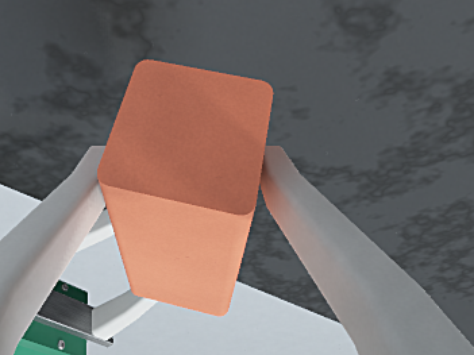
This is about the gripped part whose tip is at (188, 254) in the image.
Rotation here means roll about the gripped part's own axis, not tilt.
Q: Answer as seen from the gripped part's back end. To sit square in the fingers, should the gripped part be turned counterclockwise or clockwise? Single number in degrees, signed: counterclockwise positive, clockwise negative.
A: 13
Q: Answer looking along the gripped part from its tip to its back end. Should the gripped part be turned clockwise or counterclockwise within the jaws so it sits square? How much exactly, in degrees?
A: Clockwise, 13 degrees
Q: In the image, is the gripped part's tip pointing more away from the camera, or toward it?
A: Away
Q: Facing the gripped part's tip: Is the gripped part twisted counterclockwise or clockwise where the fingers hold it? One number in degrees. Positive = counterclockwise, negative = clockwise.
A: 13
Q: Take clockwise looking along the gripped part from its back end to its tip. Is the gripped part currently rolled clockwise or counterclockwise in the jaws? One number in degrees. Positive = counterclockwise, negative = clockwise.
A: -13
